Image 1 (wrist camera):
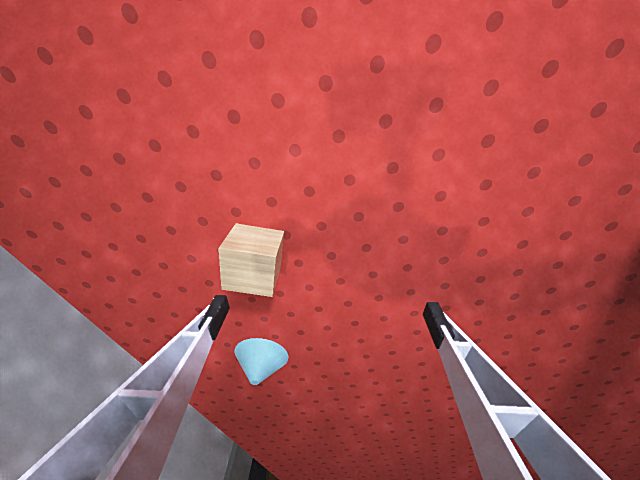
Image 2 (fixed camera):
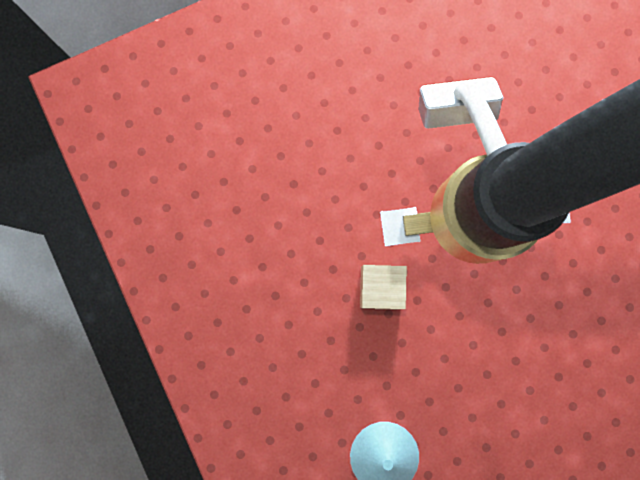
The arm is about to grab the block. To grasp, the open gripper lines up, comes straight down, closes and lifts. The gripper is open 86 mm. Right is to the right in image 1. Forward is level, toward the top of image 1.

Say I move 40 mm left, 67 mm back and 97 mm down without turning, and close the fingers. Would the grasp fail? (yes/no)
yes

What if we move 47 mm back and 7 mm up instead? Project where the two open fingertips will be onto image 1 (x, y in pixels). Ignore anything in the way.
(241, 375) and (407, 382)

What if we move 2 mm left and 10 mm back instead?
(228, 316) and (414, 322)

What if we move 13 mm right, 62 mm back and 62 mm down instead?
(287, 298) and (396, 302)
